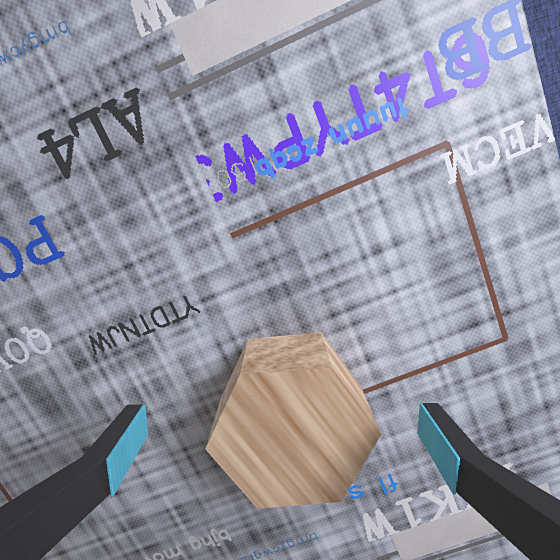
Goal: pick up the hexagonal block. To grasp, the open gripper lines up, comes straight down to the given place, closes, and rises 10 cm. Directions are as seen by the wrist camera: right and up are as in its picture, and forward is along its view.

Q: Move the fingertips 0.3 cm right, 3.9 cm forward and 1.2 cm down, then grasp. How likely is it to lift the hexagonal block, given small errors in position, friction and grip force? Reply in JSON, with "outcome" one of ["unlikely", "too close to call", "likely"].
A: {"outcome": "likely"}
